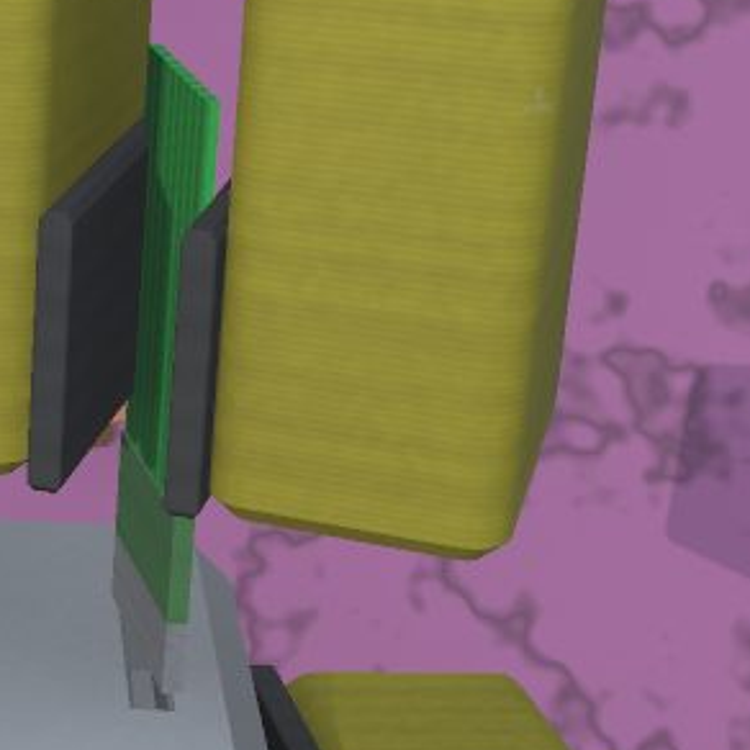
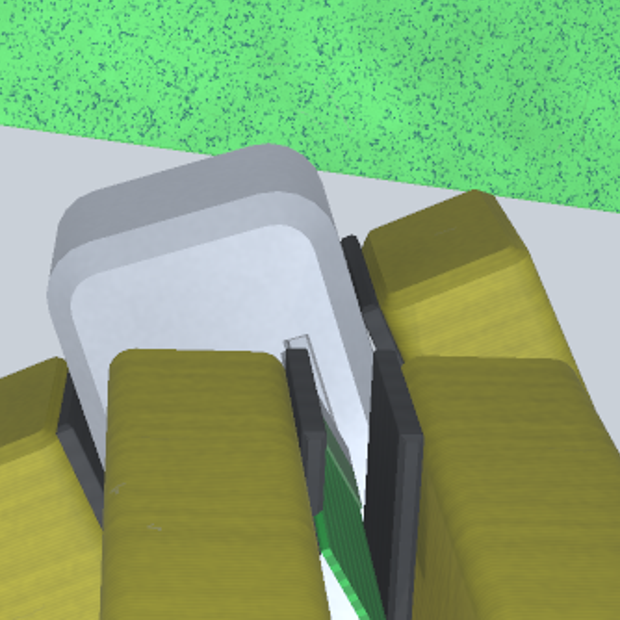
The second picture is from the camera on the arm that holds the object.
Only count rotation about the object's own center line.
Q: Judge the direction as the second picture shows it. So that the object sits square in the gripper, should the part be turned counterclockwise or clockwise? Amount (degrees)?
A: clockwise, 29°
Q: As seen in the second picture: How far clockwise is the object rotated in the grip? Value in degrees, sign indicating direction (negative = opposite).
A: -29
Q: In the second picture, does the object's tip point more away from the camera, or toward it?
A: away
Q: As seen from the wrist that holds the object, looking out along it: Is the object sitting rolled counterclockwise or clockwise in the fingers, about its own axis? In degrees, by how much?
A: counterclockwise, 29°
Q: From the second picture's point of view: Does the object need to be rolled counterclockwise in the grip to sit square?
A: no
